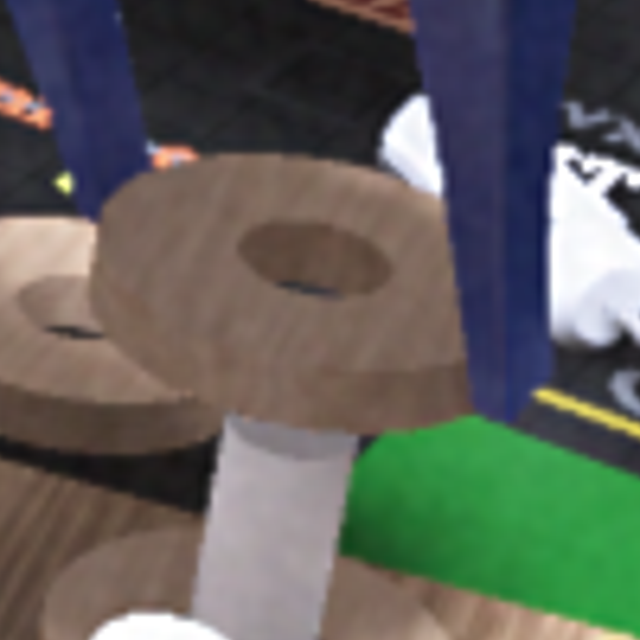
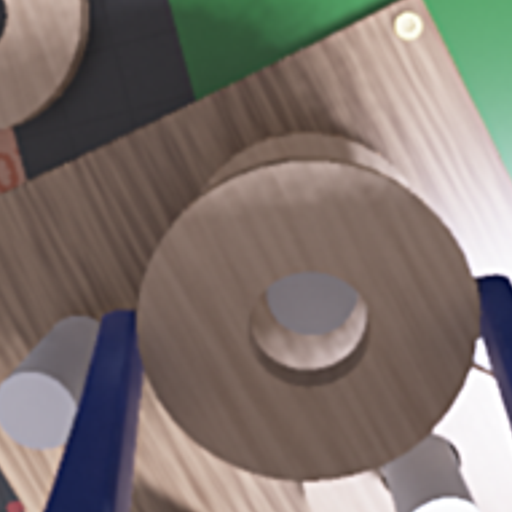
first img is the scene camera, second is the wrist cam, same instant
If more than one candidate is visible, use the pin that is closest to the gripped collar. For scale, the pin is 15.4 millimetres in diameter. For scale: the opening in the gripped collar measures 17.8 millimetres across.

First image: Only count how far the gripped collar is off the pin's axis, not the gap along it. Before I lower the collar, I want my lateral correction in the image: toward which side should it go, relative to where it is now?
The right.
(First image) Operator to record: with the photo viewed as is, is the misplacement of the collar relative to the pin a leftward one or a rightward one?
Leftward
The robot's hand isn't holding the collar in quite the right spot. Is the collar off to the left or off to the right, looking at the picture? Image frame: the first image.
It's off to the left.
